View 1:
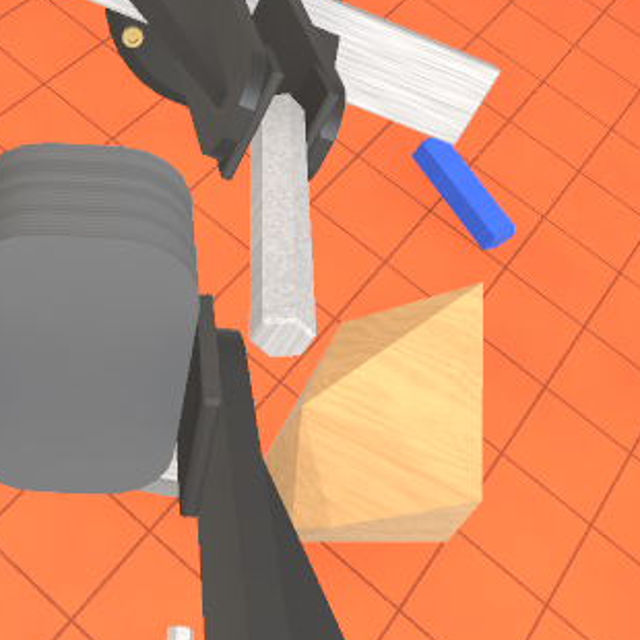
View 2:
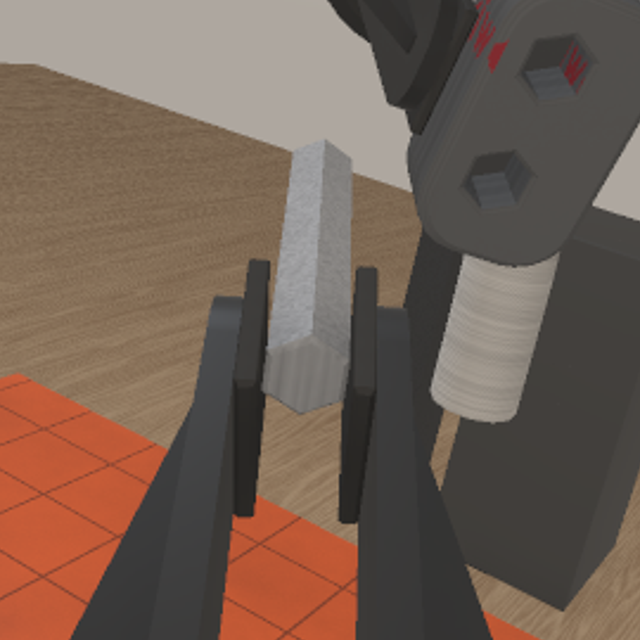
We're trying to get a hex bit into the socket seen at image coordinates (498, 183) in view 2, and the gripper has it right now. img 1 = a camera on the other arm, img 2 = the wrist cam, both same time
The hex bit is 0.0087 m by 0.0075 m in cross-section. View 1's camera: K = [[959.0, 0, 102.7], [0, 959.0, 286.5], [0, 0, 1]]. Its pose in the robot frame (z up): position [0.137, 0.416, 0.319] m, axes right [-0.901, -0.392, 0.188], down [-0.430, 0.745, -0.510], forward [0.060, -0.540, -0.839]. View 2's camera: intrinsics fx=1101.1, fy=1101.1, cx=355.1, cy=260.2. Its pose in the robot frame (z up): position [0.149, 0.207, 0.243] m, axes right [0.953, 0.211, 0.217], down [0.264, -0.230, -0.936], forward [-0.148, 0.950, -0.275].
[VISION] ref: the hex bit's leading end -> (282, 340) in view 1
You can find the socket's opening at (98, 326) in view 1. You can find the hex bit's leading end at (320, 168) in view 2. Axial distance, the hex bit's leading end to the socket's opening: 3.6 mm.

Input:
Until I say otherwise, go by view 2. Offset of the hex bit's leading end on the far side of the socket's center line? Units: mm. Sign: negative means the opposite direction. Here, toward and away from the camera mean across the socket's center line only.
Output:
-10.2
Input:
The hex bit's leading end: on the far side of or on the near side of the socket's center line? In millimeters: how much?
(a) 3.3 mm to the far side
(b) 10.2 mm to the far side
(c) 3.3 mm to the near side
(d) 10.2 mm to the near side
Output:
d
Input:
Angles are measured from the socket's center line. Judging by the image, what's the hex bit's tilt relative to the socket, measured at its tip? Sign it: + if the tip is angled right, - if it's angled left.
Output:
2°
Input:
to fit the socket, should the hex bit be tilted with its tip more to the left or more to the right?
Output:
left
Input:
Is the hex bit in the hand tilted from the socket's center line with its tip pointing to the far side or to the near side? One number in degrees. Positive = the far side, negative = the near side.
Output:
6
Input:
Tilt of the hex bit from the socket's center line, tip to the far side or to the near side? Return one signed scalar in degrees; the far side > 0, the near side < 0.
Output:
6
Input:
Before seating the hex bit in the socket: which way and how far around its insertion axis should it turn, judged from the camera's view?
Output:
clockwise 14°
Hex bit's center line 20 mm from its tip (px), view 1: (280, 235)
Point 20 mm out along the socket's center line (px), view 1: (101, 223)
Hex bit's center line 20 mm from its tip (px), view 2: (315, 235)
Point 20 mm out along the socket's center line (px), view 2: (526, 261)
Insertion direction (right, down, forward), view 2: [-0.06, -0.53, 0.84]
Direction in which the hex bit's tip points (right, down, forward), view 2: [0.00, -0.45, 0.89]
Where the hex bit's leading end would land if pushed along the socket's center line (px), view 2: (319, 155)
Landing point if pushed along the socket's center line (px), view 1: (285, 361)
